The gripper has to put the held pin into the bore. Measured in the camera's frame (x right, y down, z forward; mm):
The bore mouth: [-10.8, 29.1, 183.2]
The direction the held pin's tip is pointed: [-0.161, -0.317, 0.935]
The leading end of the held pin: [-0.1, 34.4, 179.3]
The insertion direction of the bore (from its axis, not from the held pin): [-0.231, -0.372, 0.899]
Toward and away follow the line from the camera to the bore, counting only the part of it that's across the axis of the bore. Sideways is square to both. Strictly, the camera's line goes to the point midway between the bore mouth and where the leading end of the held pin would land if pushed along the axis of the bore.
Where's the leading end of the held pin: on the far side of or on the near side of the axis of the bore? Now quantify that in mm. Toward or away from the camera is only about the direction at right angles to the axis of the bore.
6 mm to the far side
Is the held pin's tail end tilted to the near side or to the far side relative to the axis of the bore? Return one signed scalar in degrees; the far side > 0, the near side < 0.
-5
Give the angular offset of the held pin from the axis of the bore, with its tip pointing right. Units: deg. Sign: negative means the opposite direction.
3
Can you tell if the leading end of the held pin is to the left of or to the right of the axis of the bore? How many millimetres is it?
8 mm right
